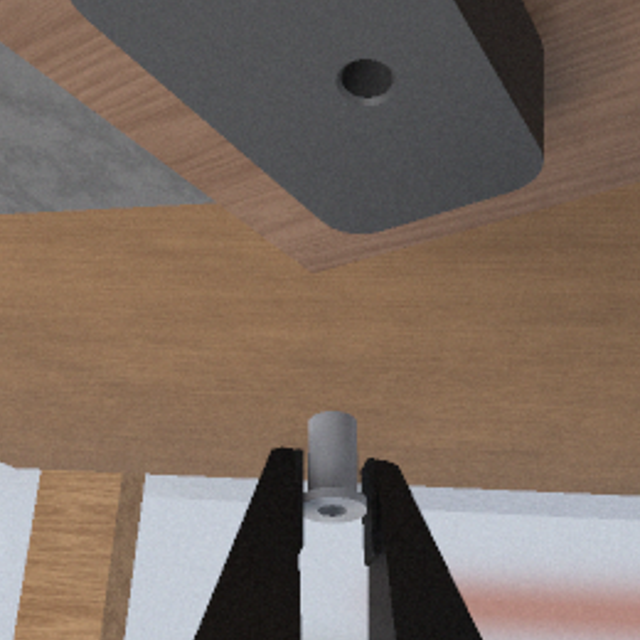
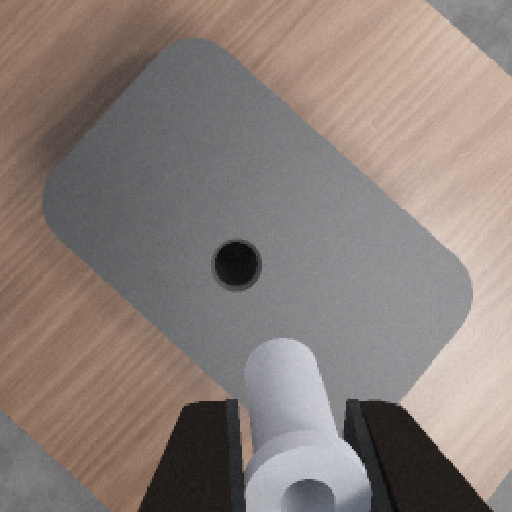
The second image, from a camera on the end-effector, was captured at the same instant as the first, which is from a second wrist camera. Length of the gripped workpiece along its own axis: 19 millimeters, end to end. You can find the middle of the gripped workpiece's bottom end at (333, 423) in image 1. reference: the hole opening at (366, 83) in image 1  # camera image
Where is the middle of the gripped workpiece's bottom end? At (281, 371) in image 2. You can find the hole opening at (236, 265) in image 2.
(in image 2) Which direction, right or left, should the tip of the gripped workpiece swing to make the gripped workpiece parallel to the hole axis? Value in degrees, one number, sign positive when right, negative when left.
-4
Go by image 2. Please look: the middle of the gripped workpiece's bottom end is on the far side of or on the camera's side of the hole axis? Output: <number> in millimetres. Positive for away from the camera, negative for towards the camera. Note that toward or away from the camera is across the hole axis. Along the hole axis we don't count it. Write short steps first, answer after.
Image 2: tip at (281, 371), hole at (236, 265)
Image 1: tip at (333, 423), hole at (366, 83)
Let g be the gap along the axis, d the offset away from image 2's camera, and s the offset to the right in image 2
s ≈ 2.5 mm
In image 2 it looks 14.0 mm out along the axis: 0.29 g + 0.96 d - 0.03 s = 14.0
In image 1 it looks 59.5 mm out along the axis: 0.75 g - 0.66 d + 0.03 s = 59.5
Solving: g = 72.8 mm, d = -7.3 mm
So: -7.3
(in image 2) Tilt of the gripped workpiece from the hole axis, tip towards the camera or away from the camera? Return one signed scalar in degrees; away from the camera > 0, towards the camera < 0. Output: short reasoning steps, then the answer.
If it were straight, the gripped workpiece would be seen about 26° from end-on
It's seen about 38° from end-on
Its rear end leans 38 - 26 = 12° away from the camera, so its tip points towards the camera
So: -12
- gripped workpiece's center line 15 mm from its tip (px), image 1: (332, 492)
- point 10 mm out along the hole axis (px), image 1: (363, 124)
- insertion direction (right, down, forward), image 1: [0.07, -0.97, 0.22]
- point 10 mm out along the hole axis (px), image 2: (239, 277)
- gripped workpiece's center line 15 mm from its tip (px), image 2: (301, 471)
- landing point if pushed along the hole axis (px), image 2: (238, 234)
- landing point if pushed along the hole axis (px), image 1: (355, 107)
